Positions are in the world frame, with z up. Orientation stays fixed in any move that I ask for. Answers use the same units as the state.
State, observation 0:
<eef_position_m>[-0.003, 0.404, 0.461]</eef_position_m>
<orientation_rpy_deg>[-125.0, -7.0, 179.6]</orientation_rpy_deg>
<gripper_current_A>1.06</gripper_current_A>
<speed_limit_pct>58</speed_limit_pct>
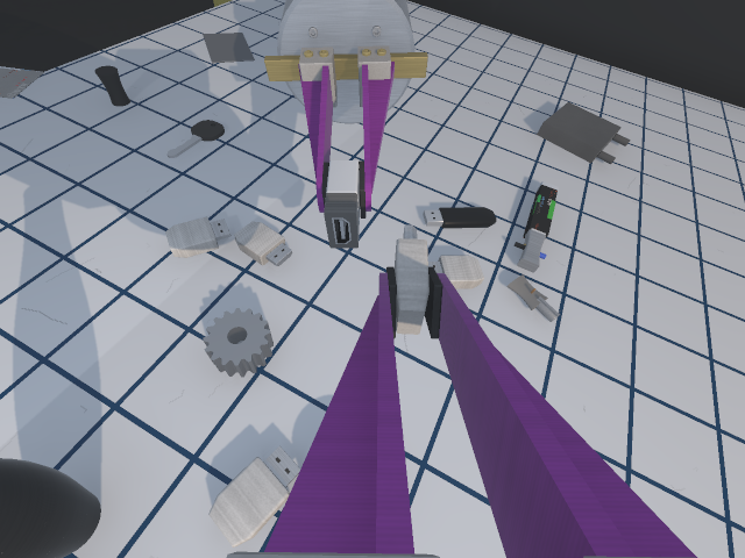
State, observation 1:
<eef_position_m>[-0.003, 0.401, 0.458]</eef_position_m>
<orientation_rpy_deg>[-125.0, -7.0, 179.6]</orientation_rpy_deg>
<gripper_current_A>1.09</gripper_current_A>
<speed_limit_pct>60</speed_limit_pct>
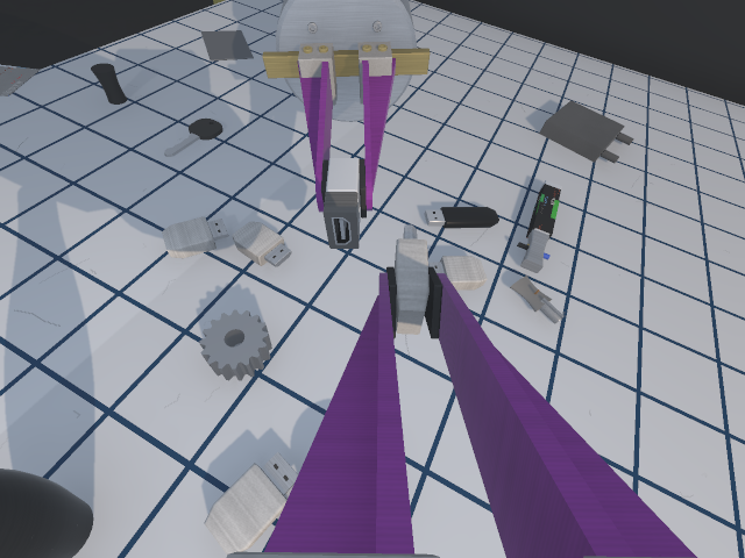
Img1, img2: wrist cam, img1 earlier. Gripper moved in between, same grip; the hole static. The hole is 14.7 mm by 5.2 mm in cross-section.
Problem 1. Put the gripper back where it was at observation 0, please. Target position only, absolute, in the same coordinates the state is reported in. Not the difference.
[-0.003, 0.404, 0.461]
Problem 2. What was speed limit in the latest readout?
60%
